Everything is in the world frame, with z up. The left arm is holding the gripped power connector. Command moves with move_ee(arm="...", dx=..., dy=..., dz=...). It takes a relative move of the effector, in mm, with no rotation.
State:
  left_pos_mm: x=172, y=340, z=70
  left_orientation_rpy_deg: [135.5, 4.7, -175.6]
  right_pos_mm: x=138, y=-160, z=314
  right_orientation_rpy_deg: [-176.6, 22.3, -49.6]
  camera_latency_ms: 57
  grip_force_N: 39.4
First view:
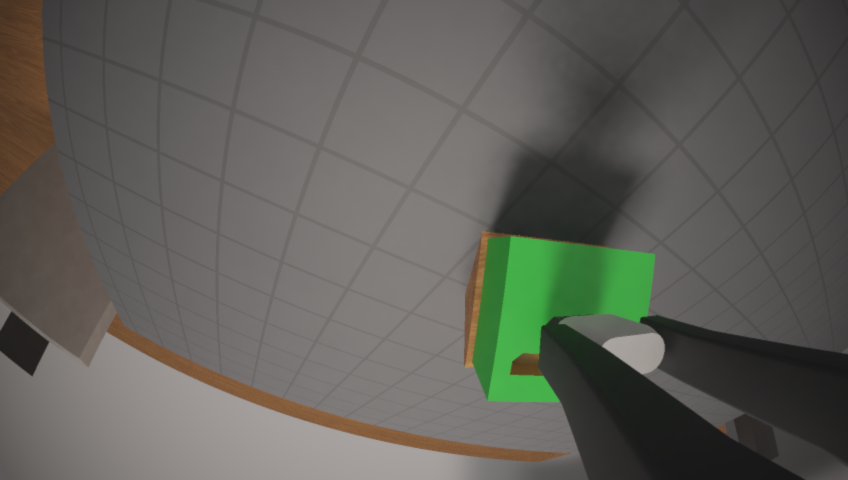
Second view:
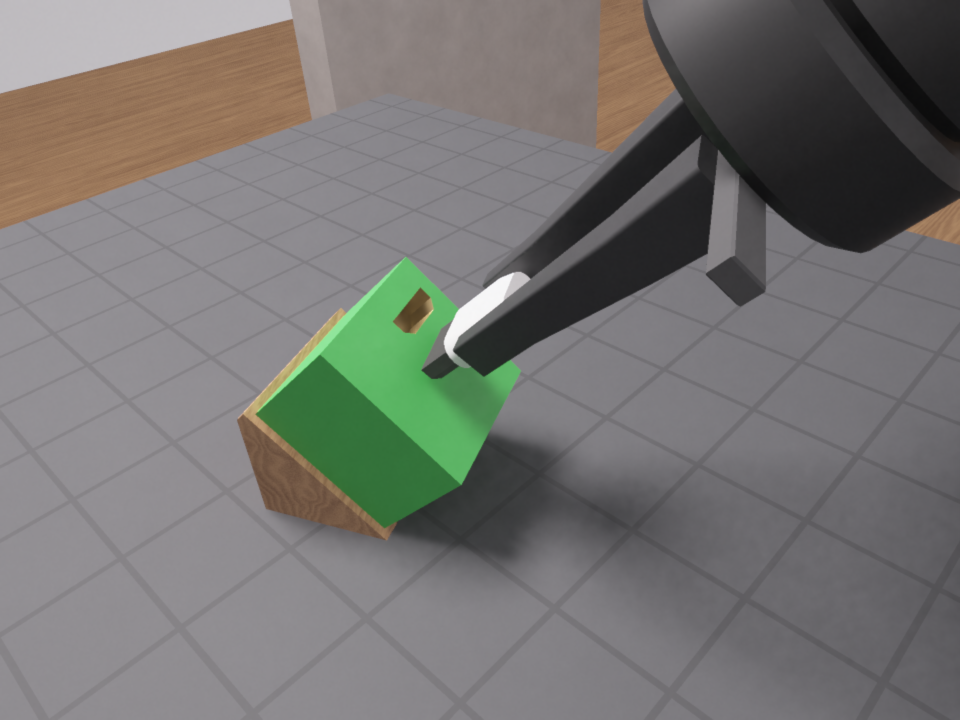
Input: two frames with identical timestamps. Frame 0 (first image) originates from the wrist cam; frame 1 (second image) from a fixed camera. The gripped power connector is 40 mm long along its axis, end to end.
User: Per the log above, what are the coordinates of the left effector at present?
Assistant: x=172, y=340, z=70
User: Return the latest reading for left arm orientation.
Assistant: [135.5, 4.7, -175.6]
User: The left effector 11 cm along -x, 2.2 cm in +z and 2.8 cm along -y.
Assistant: move_ee(arm="left", dx=-110, dy=-28, dz=22)
